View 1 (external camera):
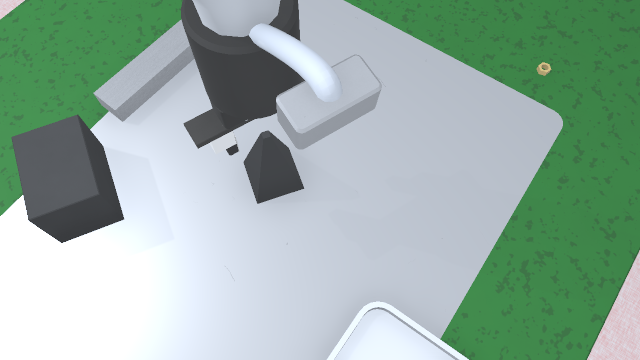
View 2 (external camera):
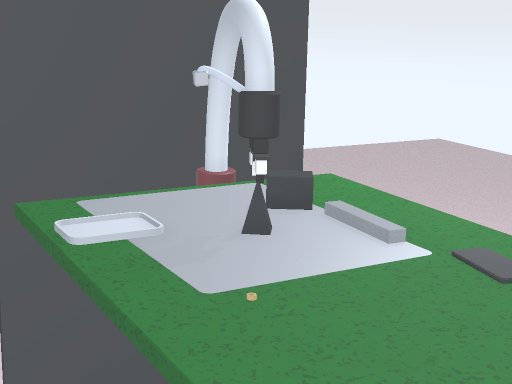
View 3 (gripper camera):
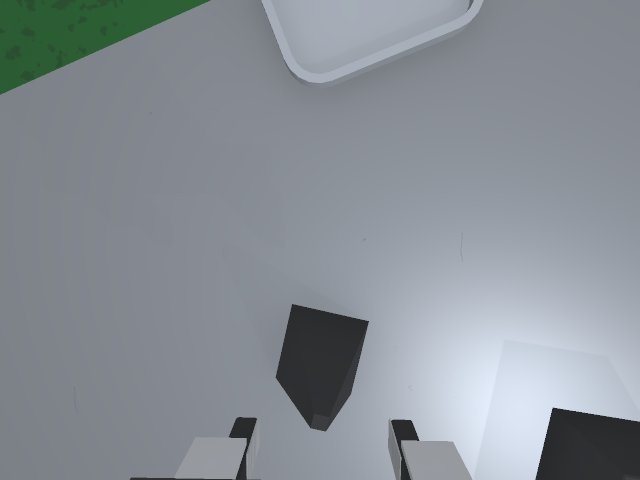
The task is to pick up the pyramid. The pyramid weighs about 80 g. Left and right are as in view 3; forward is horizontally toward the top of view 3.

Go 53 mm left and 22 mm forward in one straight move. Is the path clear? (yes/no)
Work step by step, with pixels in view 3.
Path of the gripper's tip: (323, 431) to (199, 382)
Height above the table: 95 mm to 95 mm
Nothing is in the way.
Answer: yes
